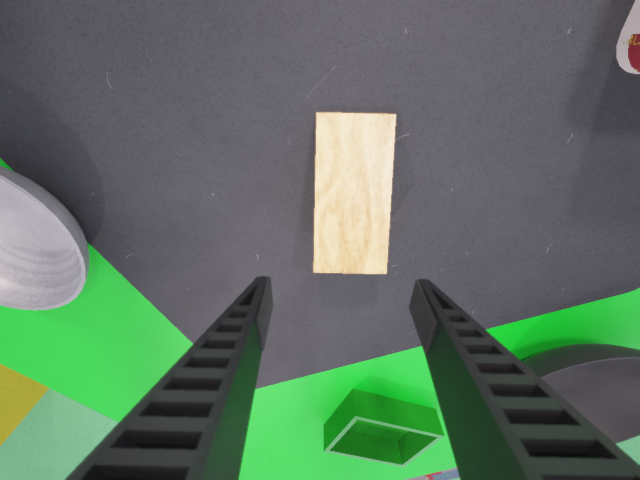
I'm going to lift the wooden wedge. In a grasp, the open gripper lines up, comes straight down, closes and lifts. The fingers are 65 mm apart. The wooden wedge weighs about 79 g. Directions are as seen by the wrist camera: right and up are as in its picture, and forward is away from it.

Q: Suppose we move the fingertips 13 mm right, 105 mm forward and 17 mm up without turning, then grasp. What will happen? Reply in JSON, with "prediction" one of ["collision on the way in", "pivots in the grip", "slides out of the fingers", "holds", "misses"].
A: {"prediction": "holds"}

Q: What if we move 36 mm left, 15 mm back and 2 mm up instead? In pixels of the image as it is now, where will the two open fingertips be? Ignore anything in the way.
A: (178, 292) and (336, 295)

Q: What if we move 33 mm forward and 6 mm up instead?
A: (281, 271) and (393, 273)

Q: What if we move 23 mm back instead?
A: (262, 301) and (430, 305)
